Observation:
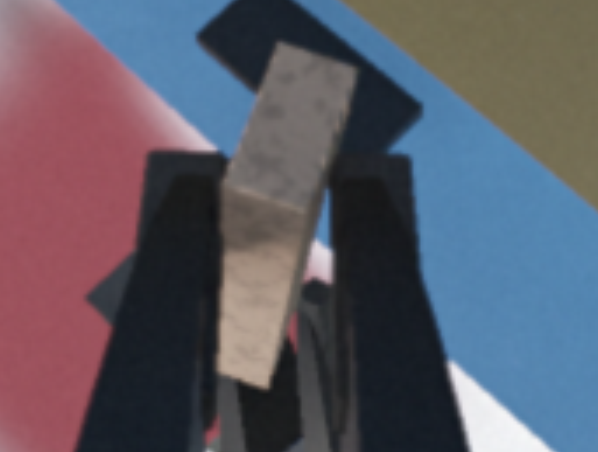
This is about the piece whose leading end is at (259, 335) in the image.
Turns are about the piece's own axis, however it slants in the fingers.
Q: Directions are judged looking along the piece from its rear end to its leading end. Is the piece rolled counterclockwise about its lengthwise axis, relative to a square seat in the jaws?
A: No

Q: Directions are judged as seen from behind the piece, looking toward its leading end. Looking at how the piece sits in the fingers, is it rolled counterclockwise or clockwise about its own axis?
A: Clockwise
